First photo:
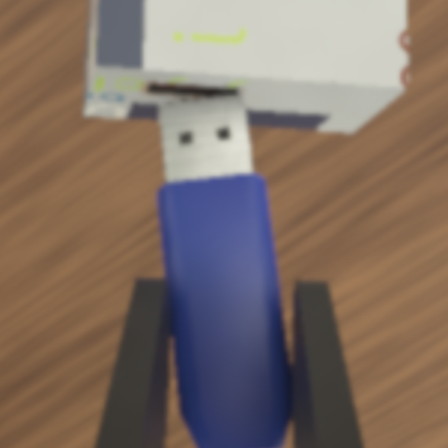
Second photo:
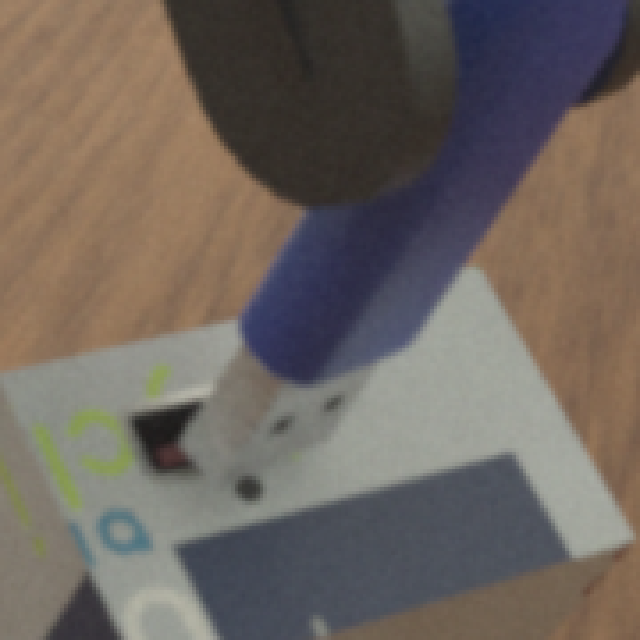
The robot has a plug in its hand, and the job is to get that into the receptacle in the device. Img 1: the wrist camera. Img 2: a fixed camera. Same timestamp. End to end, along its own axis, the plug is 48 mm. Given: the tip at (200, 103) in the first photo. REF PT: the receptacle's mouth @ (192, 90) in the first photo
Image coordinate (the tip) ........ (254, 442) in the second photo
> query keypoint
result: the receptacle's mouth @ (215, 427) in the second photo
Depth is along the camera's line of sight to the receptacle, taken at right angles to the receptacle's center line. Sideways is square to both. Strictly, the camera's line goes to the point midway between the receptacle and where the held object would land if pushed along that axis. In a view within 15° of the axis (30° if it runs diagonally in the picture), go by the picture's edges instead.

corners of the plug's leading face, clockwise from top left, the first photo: (157, 102), (242, 92), (242, 103), (159, 113)
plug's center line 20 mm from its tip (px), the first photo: (217, 240)
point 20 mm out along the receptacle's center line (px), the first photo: (189, 232)
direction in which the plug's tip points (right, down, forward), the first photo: [-0.12, -0.94, 0.31]
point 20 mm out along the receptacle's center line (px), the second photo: (320, 267)
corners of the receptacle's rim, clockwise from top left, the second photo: (124, 416), (273, 380), (304, 438), (155, 477)
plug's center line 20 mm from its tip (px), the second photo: (375, 254)
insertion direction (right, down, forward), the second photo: [-0.41, 0.61, 0.68]
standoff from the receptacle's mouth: 1 mm
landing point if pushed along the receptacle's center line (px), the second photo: (249, 450)
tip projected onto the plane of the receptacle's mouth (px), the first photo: (200, 95)
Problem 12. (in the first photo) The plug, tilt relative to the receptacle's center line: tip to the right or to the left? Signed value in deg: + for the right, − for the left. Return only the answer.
-8
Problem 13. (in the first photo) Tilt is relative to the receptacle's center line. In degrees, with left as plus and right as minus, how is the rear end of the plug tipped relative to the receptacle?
-8°
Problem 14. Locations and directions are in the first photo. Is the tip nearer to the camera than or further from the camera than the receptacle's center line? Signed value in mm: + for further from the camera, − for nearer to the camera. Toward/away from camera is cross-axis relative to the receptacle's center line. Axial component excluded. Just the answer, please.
3
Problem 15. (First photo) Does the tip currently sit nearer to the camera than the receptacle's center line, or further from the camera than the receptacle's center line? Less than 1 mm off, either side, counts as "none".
further
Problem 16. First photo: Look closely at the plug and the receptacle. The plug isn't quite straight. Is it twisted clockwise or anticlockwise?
anticlockwise
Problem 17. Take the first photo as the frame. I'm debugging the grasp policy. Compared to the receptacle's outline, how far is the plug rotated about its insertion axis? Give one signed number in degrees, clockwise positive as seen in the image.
-11°
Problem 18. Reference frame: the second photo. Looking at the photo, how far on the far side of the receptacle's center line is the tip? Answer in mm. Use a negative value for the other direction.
0
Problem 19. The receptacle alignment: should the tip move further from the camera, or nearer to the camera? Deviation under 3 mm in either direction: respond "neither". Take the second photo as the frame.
neither
